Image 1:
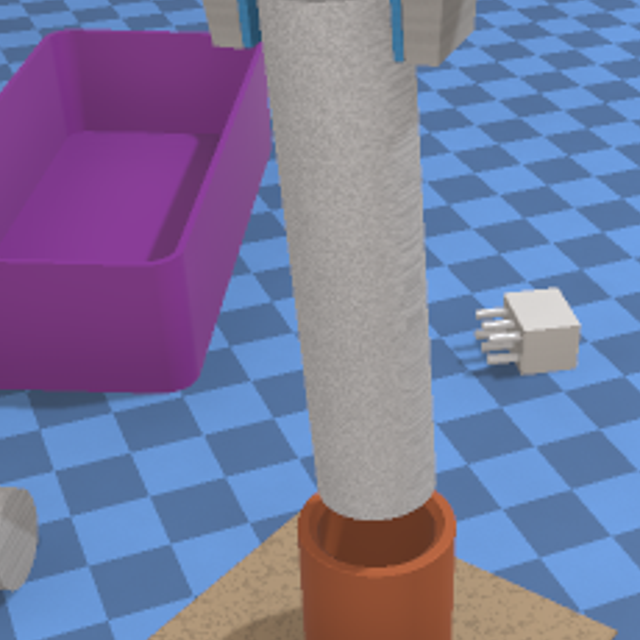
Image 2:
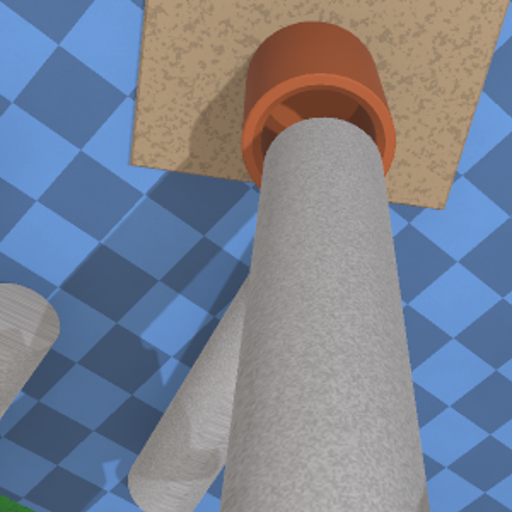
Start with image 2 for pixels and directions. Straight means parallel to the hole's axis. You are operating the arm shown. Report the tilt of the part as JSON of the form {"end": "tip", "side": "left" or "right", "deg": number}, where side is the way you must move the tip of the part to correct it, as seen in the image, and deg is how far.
{"end": "tip", "side": "left", "deg": 3}
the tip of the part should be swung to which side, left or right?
left
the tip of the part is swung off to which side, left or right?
right
